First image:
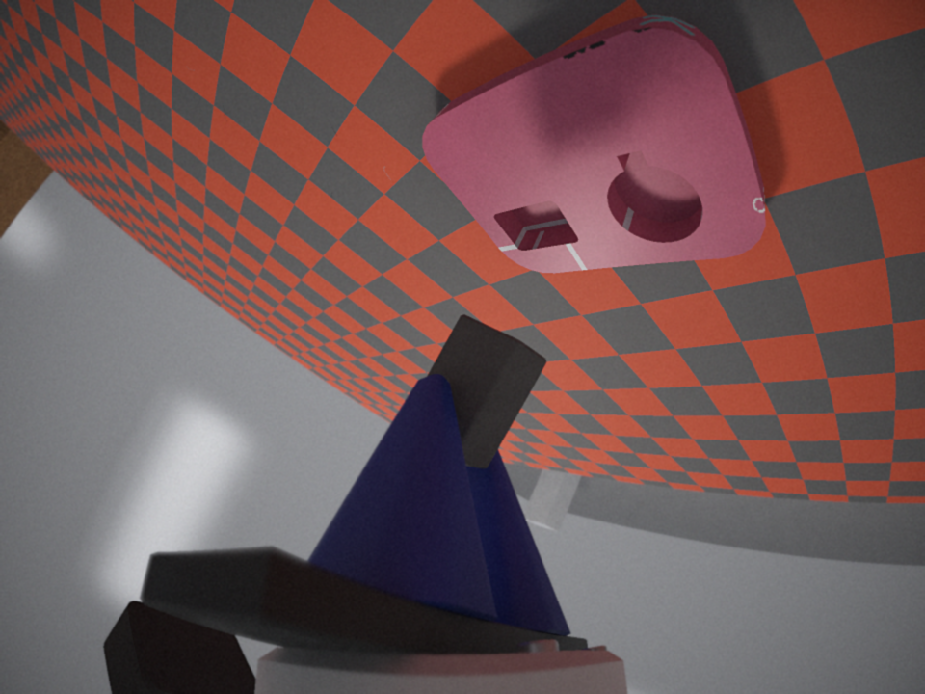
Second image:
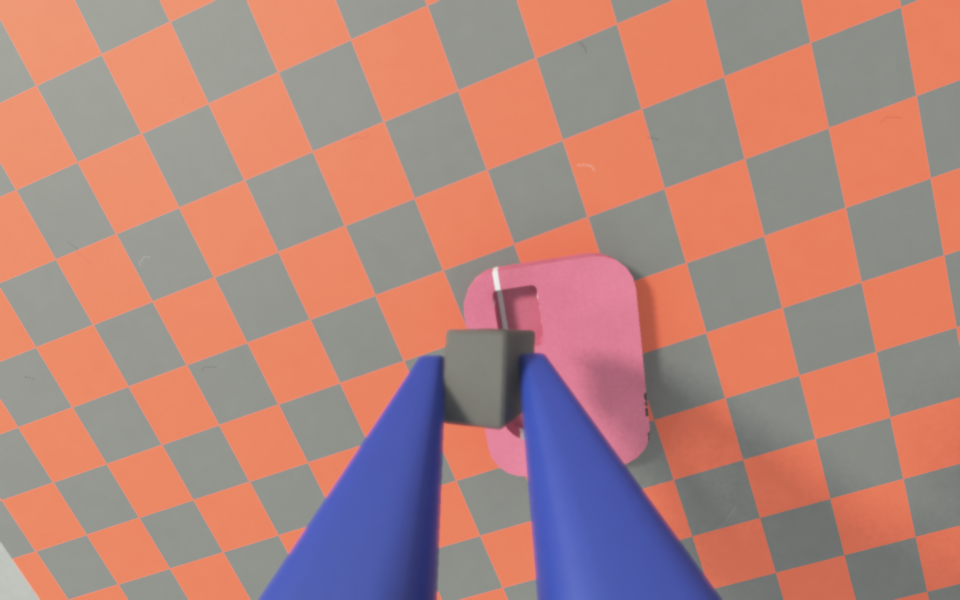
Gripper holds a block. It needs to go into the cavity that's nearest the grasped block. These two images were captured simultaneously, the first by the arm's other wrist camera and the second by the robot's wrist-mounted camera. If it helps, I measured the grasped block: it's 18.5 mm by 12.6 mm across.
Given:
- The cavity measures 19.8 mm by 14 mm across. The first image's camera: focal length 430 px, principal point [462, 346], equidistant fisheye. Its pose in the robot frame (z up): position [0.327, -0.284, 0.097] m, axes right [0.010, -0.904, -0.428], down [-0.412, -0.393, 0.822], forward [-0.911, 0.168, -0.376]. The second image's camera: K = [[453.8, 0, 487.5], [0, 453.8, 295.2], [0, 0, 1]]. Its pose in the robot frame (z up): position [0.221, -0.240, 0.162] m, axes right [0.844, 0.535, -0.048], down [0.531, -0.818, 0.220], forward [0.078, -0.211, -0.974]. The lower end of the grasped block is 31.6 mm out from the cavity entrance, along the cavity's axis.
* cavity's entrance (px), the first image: [535, 227]
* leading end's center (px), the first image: [504, 335]
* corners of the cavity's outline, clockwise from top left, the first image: [491, 215], [553, 199], [580, 242], [519, 251]
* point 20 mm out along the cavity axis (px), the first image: [505, 286]
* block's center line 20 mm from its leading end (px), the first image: [459, 416]
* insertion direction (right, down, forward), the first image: [0.43, -0.82, 0.38]
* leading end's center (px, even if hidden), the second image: [509, 366]
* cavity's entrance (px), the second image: [518, 318]
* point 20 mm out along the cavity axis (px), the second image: [519, 337]
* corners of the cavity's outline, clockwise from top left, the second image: [491, 291], [536, 284], [545, 344], [501, 350]
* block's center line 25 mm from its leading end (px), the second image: [477, 377]
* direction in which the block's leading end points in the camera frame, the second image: [0.30, 0.06, 0.95]
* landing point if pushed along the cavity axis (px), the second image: [509, 329]
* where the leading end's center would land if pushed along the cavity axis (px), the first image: [551, 235]
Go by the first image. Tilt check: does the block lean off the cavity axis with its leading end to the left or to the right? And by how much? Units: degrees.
right, 2.8°
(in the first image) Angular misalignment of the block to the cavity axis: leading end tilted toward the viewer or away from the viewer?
toward
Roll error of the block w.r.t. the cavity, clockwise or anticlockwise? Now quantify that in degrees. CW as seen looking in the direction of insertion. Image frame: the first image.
clockwise, 8.6°
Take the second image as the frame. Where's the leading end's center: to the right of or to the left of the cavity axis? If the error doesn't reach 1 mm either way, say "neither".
left
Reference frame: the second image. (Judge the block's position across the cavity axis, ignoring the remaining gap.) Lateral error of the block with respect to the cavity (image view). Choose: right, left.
Left
